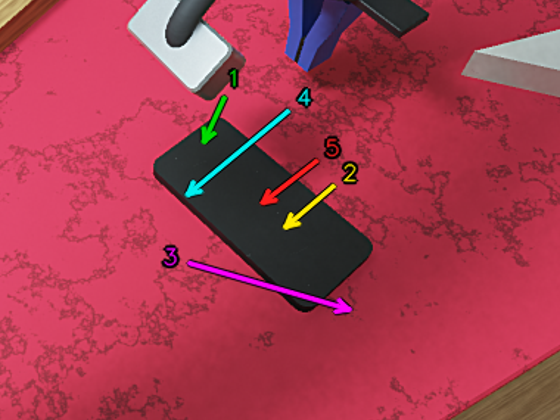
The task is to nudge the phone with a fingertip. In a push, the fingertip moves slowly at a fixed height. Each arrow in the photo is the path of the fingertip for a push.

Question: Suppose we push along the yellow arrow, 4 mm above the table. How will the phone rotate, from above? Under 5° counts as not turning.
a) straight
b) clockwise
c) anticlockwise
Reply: b
